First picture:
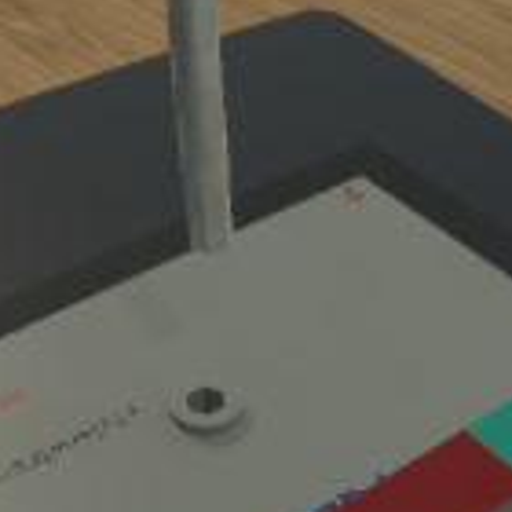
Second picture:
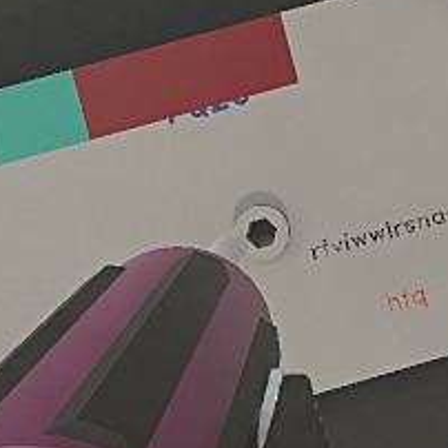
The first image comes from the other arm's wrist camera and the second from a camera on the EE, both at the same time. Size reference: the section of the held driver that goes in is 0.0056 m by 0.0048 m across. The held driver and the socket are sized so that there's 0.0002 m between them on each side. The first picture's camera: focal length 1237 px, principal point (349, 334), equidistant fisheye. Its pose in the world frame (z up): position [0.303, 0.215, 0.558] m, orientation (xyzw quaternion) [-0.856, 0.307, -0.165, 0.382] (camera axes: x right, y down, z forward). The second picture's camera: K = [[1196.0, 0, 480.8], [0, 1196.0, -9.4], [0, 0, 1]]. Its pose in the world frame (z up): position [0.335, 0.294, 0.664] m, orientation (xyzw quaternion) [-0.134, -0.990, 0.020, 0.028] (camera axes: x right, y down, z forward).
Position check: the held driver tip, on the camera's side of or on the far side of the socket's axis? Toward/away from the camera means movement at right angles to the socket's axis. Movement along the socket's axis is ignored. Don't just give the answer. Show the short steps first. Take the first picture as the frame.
Leading end at (212, 244), socket at (205, 400)
Gap along the axis ≈ 29.3 mm
Pushed straight in, it lands at (217, 413)
Its miss has a component of 12.7 px towards the camera
Scale that way ≈ 4.98 px/mm
Offset = 12.7 / 4.98 = 2.6 mm
Final answer: camera's side
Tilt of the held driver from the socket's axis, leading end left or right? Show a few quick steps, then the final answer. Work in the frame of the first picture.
Leading end at (212, 244)
30 mm back along its center line: (192, 27)
If it were straight, that would be at (207, 27)
The difference has a component of 15.4 px left
At about 9.07 px/mm, that's 15.4 / 9.07 = 1.7 mm
Its tail end leans asin(1.7 / 30) = 3° that way, so its leading end points right
Final answer: right
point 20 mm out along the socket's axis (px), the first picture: (201, 290)
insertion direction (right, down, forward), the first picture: [-0.05, 0.76, 0.65]
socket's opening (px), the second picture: (261, 233)
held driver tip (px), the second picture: (233, 243)
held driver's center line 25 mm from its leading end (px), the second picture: (214, 275)
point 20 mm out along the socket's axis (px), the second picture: (245, 251)
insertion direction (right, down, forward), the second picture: [-0.05, 0.05, 1.00]
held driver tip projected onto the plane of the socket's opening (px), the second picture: (257, 217)
